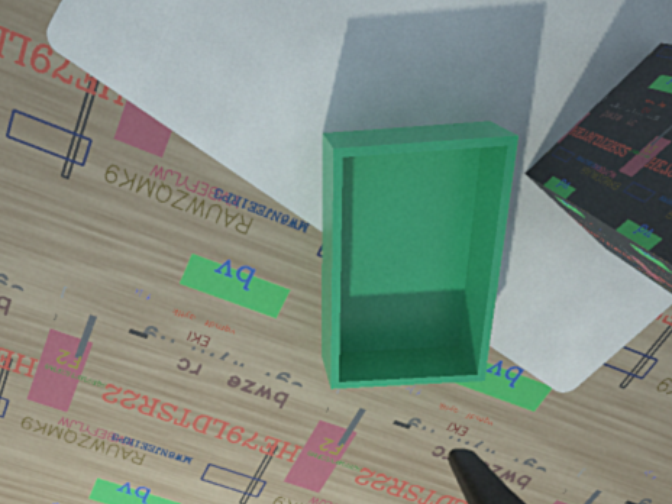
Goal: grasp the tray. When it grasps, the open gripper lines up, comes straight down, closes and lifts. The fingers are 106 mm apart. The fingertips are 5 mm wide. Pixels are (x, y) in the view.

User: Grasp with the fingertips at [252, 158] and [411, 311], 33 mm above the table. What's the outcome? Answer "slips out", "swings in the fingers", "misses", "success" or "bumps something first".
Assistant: misses
